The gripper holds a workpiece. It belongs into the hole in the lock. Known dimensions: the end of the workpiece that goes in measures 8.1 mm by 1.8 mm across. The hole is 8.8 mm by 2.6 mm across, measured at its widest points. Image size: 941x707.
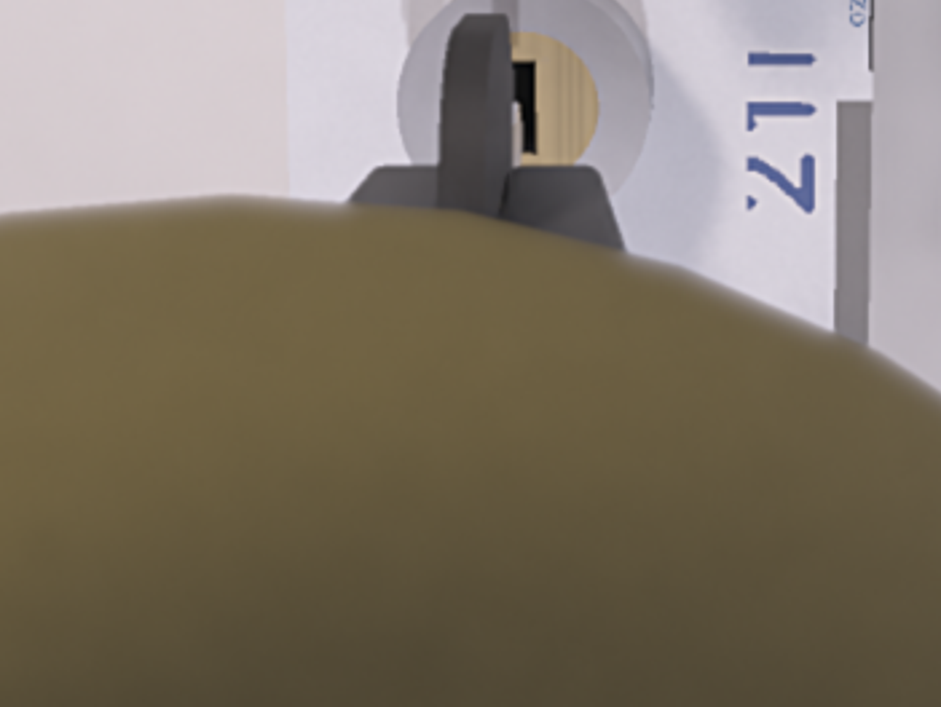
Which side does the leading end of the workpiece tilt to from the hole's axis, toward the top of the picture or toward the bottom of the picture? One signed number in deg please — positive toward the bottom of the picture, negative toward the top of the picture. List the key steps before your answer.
Leading end at (510, 138)
20 mm back along its center line: (493, 186)
If it were straight, that would be at (479, 196)
The difference has a component of 9.7 px toward the top of the picture
At about 13.07 px/mm, that's 9.7 / 13.07 = 0.7 mm
Its back end leans asin(0.7 / 20) = 2° that way, so its leading end points toward the bottom of the picture
Answer: 2

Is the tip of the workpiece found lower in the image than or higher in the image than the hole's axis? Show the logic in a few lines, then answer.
Leading end at (510, 138), hole at (522, 107)
Gap along the axis ≈ 8.8 mm
Pushed straight in, it lands at (521, 117)
Its miss has a component of 10.3 px toward the bottom of the picture
Scale that way ≈ 10.72 px/mm
Offset = 10.3 / 10.72 = 1.0 mm
Answer: Lower

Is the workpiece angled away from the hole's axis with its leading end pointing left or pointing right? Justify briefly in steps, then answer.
Leading end at (510, 138)
20 mm back along its center line: (493, 186)
If it were straight, that would be at (479, 196)
The difference has a component of 14.4 px right
At about 13.29 px/mm, that's 14.4 / 13.29 = 1.1 mm
Its back end leans asin(1.1 / 20) = 3° that way, so its leading end points left
Answer: Left
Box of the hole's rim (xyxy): [508, 59, 537, 154]
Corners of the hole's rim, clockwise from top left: (508, 59), (536, 59), (537, 154), (508, 154)
